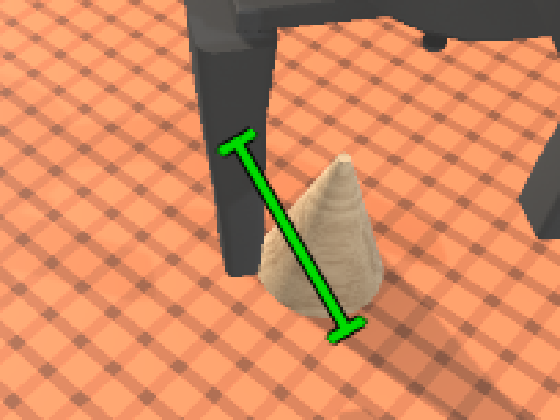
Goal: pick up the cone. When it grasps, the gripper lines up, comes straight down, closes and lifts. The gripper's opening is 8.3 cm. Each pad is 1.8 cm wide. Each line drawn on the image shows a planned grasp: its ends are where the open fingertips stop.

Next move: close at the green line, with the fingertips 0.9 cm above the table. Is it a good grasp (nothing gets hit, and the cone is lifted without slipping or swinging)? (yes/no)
yes
